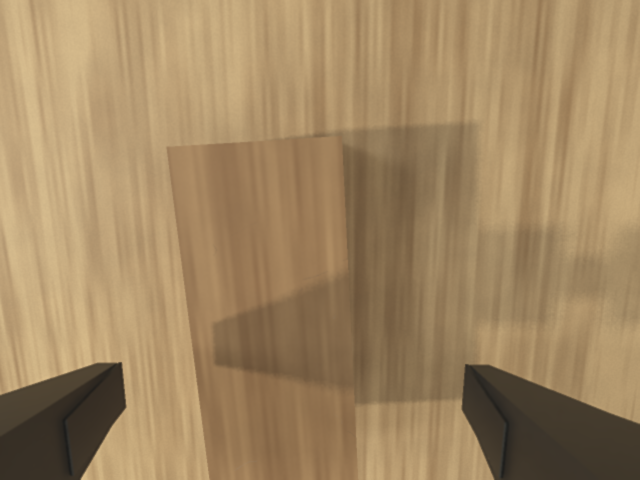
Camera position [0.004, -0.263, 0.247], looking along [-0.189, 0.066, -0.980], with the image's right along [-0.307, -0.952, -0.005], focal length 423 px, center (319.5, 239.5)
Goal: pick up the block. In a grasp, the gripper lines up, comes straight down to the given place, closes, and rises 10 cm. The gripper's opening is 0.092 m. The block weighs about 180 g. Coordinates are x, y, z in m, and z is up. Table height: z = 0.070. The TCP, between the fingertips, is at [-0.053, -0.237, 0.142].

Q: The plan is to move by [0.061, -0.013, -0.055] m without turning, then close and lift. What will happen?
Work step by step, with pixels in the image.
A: Open fingertips: [159, 153] and [407, 154]
Their height above the table: 0.017 m
Way in: clear.
The fingers overlap it by 0.033 m from their tips.
Width at the pads: 0.051 m
Once gripped, the pads press on it head-on.
Weight: about 180 g
Center of mass: [278, 300], 0.056 m horizontally from the middle of where it's gripped
The pads can hold that.
Answer: It's held firmly, and lifts cleanly.

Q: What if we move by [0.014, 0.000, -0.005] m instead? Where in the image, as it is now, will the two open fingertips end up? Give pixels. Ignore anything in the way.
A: [112, 332] and [445, 333]

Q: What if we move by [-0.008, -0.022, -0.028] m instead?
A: [232, 343] and [506, 344]
